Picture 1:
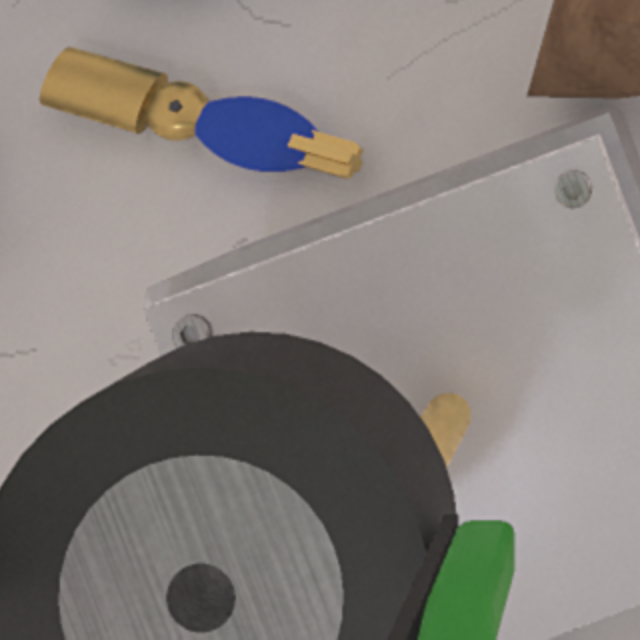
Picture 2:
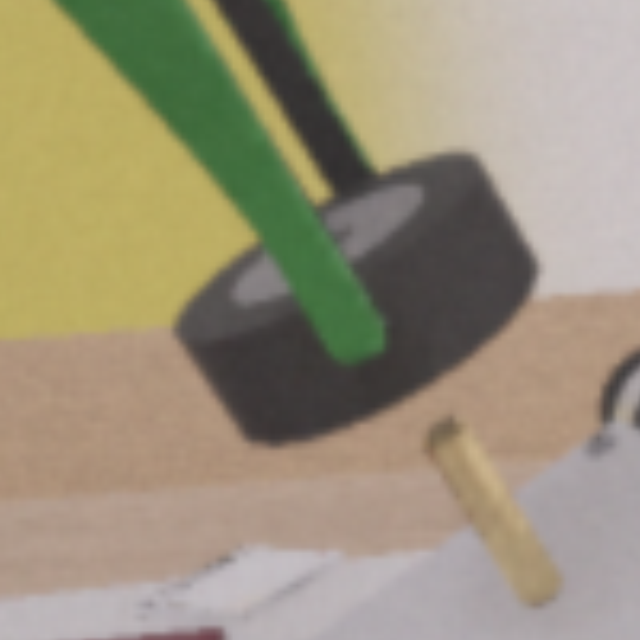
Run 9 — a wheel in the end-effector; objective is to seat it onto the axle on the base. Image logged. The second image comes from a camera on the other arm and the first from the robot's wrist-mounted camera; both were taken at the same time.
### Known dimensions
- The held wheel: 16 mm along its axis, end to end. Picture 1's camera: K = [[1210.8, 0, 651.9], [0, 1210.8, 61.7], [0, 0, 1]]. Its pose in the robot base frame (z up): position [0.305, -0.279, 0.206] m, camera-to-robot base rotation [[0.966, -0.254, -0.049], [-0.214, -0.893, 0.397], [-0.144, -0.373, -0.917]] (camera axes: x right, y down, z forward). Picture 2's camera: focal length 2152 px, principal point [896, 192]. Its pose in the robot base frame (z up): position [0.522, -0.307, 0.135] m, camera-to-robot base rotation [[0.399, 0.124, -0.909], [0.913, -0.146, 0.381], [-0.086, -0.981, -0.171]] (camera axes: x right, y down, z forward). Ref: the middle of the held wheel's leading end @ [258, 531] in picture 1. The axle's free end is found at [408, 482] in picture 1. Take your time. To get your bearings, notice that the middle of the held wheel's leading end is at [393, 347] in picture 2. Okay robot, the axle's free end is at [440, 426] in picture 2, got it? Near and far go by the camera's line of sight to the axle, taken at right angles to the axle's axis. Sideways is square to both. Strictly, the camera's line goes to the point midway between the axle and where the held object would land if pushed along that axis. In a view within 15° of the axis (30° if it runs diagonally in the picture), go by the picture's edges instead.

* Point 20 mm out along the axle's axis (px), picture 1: [366, 553]
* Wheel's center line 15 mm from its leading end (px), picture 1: [206, 591]
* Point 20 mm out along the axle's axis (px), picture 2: [358, 295]
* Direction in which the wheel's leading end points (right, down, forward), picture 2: [0.42, 0.84, 0.35]
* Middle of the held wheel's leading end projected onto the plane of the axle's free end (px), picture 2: [421, 392]
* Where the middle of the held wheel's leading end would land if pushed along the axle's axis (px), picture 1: [279, 506]

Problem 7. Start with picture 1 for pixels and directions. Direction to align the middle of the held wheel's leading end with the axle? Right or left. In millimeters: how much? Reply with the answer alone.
Right, 14.8 mm

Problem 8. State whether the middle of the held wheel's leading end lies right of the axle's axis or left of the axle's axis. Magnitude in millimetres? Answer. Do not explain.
Left, 14.8 mm

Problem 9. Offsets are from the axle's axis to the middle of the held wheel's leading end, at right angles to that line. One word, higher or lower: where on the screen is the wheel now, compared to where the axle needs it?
lower

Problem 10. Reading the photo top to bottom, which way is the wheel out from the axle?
Toward the bottom

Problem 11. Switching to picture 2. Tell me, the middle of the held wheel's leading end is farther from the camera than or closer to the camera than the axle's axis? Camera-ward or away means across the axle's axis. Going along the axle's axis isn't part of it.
Farther

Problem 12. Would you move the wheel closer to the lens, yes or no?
Yes
